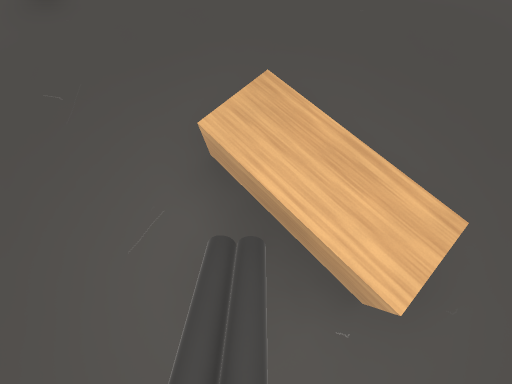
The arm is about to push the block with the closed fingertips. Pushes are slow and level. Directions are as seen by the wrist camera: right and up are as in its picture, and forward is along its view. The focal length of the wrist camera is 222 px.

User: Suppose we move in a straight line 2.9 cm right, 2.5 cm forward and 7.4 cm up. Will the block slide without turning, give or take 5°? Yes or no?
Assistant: No

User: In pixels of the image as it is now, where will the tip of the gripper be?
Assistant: (290, 114)
